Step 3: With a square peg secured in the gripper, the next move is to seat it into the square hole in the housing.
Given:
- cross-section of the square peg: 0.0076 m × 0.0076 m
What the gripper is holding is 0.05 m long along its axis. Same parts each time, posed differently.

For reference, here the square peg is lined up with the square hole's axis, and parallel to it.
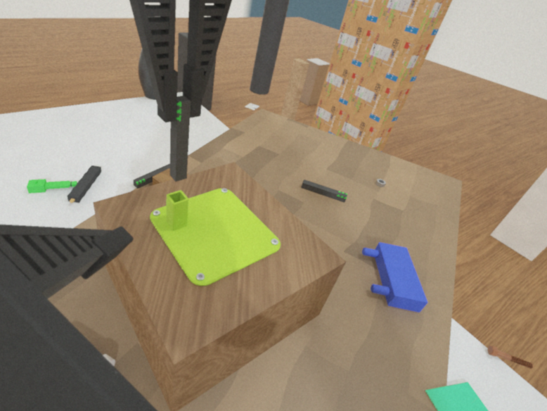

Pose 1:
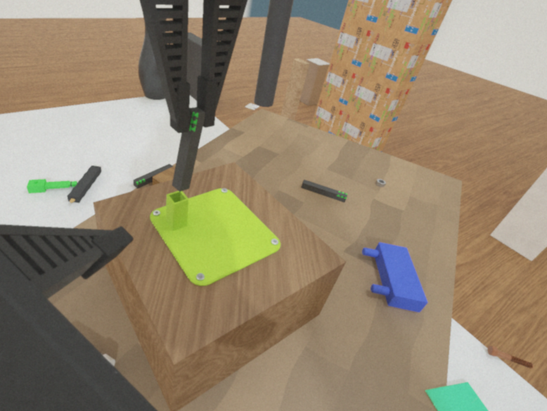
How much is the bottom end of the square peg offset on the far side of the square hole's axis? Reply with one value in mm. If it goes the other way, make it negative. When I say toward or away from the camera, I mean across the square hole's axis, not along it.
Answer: -3

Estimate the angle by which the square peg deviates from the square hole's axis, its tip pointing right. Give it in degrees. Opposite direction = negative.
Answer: -8

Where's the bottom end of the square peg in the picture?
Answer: (180, 187)

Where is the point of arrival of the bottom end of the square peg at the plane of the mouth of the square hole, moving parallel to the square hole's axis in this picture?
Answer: (180, 200)

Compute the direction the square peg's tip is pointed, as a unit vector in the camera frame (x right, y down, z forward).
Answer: [-0.23, 0.83, 0.51]

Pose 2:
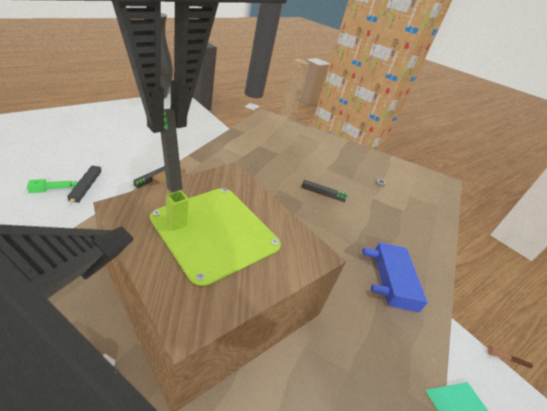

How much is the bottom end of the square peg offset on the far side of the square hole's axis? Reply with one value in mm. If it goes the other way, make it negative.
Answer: 3

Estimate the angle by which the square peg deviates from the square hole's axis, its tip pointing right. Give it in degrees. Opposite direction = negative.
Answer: 7

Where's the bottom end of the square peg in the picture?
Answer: (174, 189)

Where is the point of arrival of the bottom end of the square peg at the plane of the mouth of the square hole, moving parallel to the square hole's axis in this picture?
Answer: (174, 193)

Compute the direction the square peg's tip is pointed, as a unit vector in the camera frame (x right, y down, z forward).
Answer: [0.05, 0.93, 0.37]

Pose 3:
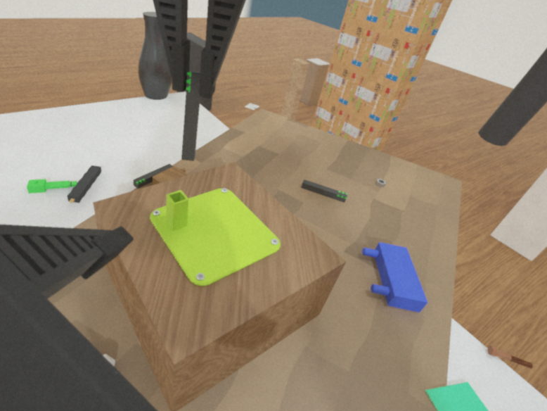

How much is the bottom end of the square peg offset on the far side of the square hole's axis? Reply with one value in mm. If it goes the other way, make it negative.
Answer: 7

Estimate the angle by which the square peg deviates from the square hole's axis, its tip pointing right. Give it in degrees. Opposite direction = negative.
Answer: -2

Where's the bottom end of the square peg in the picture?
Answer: (188, 158)

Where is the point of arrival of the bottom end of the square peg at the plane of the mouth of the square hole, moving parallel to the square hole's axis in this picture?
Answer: (186, 190)

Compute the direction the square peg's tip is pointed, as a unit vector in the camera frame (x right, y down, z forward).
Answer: [-0.11, 0.93, 0.36]

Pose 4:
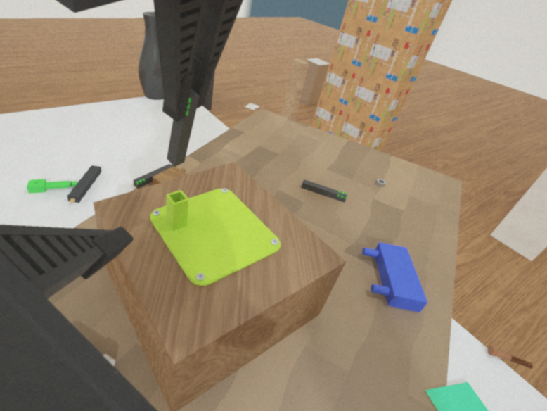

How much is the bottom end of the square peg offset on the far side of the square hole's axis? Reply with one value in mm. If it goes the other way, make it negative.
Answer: 4

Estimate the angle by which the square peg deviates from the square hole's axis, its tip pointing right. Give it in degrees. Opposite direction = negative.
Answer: -6

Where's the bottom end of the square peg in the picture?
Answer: (175, 161)

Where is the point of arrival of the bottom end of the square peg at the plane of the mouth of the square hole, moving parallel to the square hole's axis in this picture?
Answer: (174, 193)

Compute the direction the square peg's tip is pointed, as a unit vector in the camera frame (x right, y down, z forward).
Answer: [-0.23, 0.61, 0.75]

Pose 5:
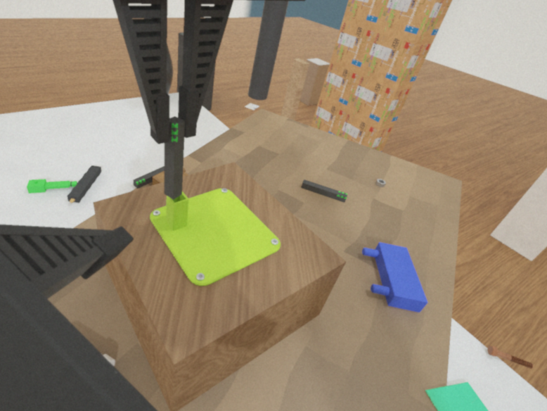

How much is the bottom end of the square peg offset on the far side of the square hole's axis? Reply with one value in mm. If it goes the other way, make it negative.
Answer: -4

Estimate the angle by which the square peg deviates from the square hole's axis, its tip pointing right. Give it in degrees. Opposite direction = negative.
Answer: 0

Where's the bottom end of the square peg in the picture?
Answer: (173, 194)

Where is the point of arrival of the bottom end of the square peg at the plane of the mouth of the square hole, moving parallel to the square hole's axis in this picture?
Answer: (173, 201)

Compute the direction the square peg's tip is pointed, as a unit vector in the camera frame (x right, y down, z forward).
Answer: [-0.10, 0.80, 0.59]

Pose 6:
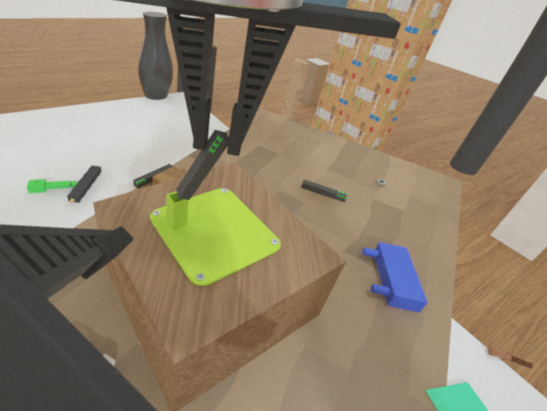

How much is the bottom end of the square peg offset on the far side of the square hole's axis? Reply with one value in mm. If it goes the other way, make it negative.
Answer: -4

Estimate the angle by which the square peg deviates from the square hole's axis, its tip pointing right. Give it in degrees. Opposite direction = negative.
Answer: -23

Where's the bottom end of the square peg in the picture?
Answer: (182, 195)

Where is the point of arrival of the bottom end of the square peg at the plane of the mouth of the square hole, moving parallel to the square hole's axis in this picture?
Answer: (182, 201)

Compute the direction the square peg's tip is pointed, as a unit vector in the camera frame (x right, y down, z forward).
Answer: [-0.50, 0.66, 0.56]
